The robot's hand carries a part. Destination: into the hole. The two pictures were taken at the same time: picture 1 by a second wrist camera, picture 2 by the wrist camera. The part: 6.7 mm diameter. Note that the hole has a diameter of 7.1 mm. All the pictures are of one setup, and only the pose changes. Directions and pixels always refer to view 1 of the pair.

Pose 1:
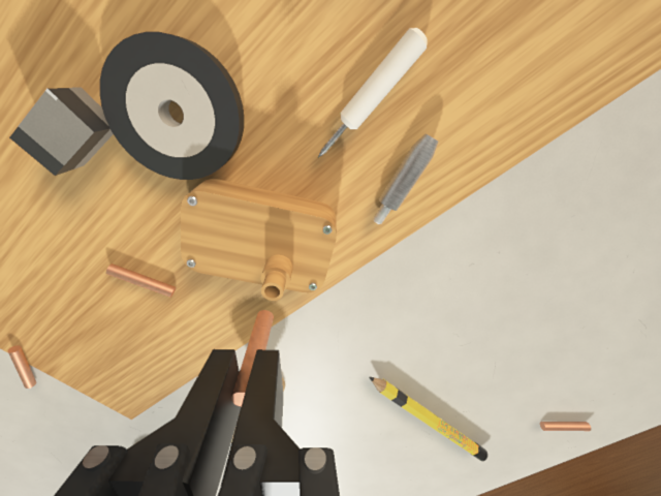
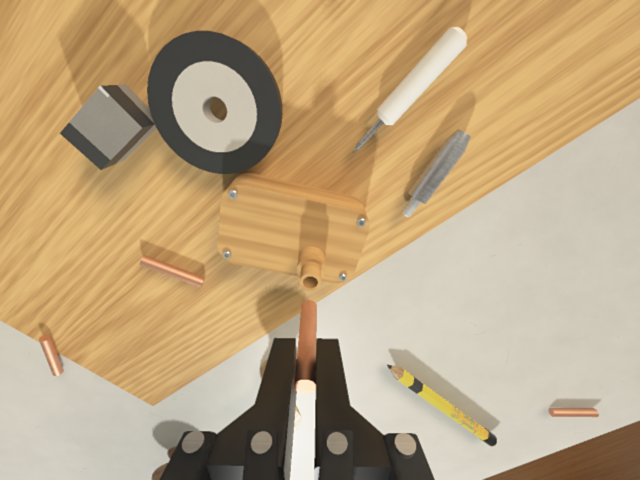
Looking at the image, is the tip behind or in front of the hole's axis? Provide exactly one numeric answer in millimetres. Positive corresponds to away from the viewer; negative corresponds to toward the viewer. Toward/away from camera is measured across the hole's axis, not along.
0.0
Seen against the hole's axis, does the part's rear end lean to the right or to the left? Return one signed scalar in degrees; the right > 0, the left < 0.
0
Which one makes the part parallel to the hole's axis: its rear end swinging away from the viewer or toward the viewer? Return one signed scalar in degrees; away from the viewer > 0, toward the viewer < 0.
0
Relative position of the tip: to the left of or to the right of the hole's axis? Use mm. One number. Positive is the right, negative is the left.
0.0
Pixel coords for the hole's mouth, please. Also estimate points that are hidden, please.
(272, 291)
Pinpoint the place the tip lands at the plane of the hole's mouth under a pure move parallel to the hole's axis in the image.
(272, 291)

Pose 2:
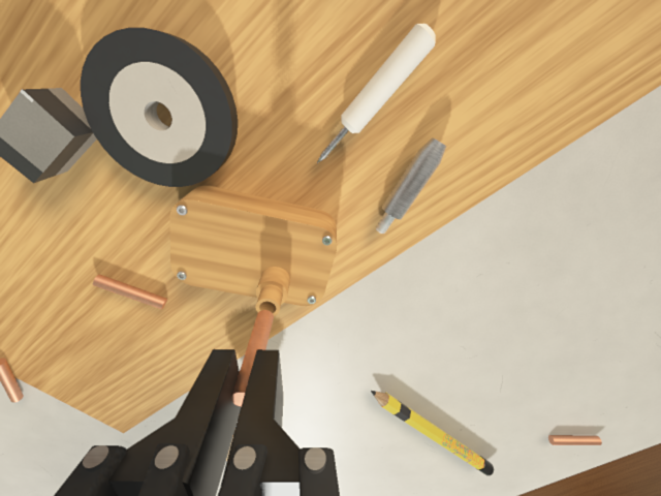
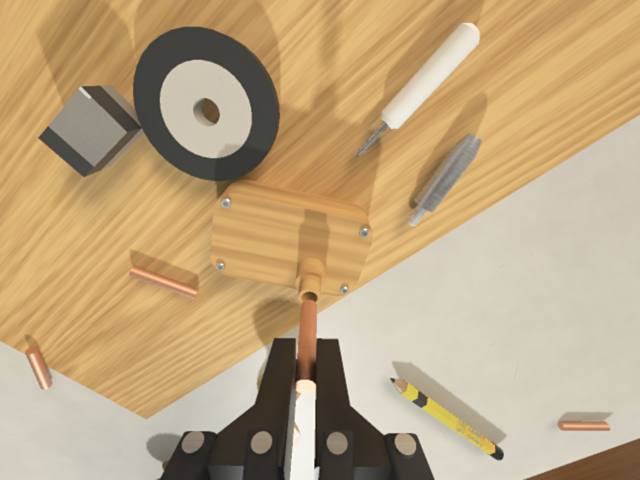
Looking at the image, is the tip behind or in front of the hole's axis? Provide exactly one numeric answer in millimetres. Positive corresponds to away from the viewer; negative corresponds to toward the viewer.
0.0
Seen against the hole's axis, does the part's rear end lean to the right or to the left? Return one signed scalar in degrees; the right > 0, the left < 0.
0
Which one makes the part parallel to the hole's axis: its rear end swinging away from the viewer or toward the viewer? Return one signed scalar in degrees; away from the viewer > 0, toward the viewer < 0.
0
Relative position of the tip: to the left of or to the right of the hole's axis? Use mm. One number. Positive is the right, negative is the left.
0.0
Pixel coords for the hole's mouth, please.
(267, 308)
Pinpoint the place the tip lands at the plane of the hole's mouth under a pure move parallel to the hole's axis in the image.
(267, 307)

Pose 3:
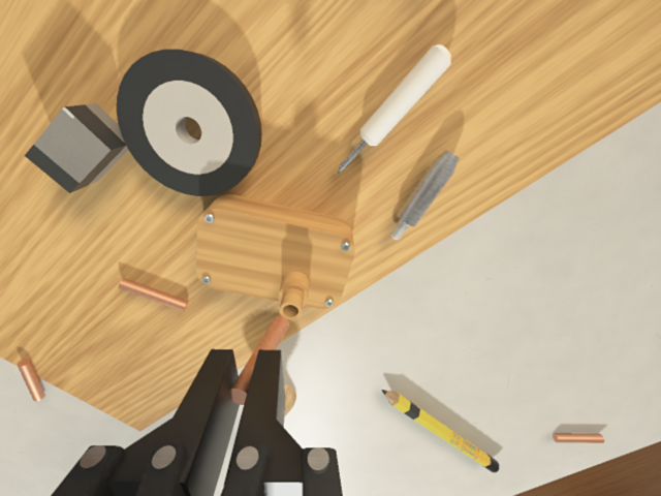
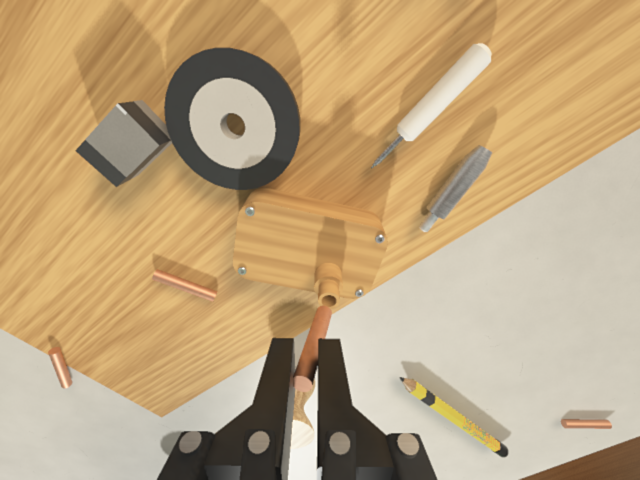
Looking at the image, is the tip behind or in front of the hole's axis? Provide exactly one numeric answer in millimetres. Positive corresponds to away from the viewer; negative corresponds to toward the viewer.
-2.8
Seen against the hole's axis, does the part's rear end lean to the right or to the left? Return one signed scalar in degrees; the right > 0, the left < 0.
-12
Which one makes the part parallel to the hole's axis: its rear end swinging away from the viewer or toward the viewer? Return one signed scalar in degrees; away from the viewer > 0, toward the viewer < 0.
3
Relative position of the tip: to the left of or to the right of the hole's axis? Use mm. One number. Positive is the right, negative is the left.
-3.0
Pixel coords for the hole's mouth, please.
(290, 311)
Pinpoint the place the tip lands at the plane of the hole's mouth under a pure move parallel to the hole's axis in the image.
(284, 305)

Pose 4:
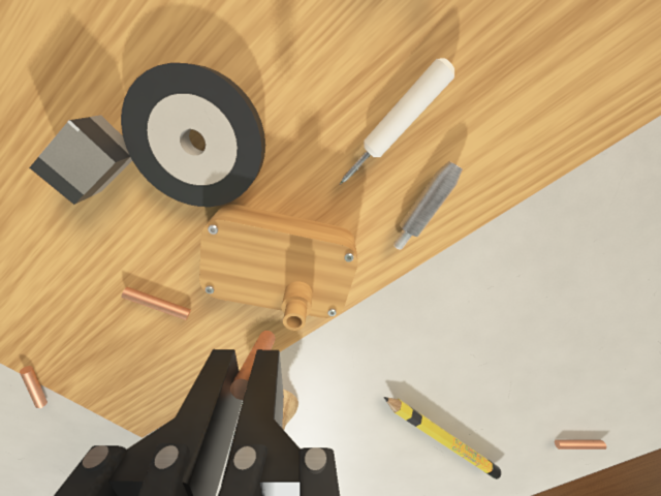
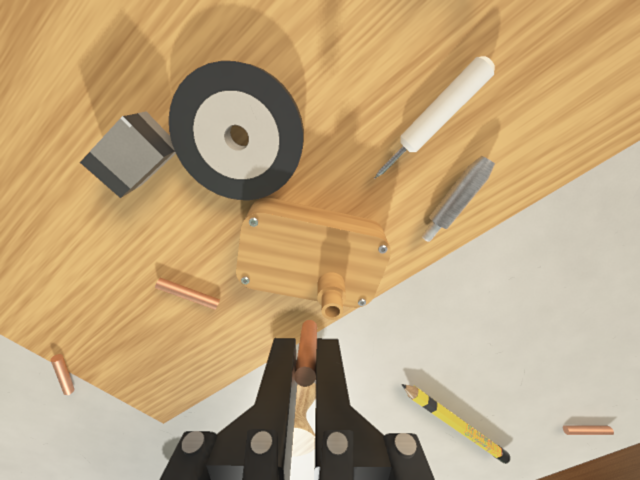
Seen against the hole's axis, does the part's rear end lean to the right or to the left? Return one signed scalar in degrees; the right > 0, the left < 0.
-5
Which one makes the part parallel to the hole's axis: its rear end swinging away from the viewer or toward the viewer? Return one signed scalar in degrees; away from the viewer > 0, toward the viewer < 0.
21
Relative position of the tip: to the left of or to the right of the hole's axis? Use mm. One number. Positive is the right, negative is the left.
-10.0
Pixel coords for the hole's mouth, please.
(294, 322)
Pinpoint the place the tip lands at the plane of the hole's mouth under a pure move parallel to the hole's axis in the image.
(271, 321)

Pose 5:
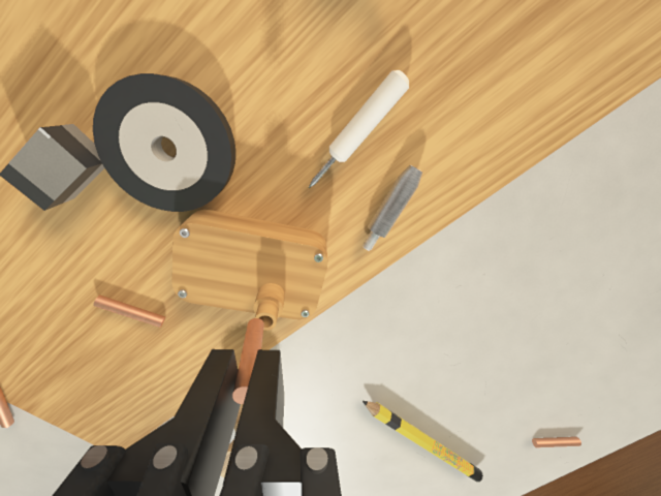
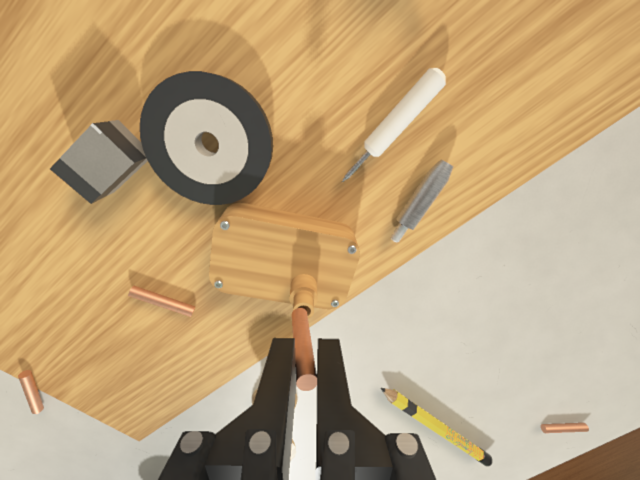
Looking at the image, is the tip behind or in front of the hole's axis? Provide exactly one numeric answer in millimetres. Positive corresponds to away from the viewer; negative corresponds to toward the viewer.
-6.8
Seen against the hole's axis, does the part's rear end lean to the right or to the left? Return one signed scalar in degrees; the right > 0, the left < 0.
3
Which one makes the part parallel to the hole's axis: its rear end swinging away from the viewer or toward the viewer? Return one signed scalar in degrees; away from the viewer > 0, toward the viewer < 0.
7
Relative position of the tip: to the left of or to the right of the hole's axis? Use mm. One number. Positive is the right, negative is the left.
-3.6
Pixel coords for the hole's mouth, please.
(265, 321)
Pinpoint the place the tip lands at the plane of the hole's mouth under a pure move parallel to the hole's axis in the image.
(260, 308)
